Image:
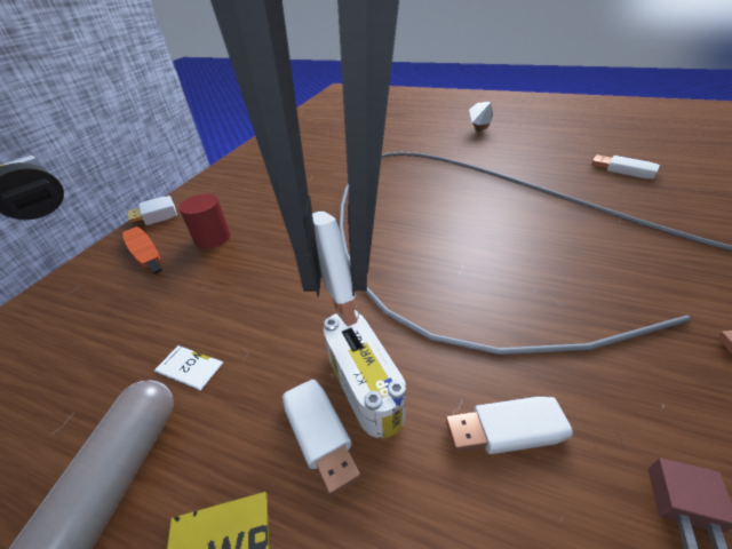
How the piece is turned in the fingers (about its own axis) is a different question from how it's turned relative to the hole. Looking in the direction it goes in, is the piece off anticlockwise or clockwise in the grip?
anticlockwise
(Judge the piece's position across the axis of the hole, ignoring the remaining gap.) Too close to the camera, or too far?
Too far.
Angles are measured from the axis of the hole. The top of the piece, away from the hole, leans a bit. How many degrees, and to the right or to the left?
6° to the left
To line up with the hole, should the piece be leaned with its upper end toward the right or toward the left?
Its upper end should be leaned toward the right.
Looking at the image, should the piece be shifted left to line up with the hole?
No
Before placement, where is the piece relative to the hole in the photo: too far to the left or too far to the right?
It's too far to the left.
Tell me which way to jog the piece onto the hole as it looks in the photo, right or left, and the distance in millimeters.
Right, 1.0 millimeters
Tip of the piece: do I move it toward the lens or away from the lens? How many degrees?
Away from the lens, 14°
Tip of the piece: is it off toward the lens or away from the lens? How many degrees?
Toward the lens, 14°
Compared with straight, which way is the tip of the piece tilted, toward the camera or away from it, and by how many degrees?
Toward the camera, 14°
